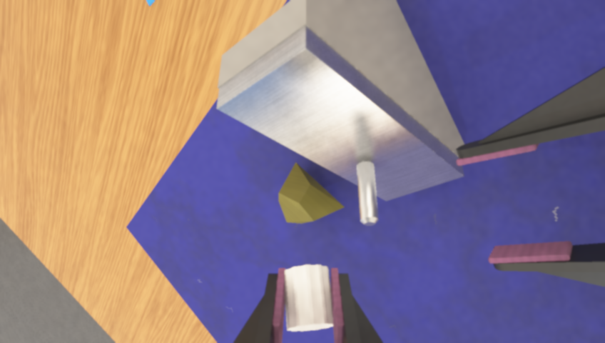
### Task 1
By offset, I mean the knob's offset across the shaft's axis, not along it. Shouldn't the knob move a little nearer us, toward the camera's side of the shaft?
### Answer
No
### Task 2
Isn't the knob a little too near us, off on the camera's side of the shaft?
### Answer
Yes
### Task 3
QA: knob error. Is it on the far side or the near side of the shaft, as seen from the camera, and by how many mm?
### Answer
Near side, 9.2 mm
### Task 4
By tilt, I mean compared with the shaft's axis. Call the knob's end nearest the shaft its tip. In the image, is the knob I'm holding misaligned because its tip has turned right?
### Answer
No
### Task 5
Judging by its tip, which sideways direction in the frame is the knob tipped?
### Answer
Left
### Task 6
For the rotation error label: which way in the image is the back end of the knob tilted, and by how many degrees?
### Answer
Right, 5°
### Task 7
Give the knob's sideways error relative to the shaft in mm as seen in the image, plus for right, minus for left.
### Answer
-22.2 mm
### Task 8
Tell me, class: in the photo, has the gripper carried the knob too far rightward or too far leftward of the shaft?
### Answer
It has carried it too far leftward.
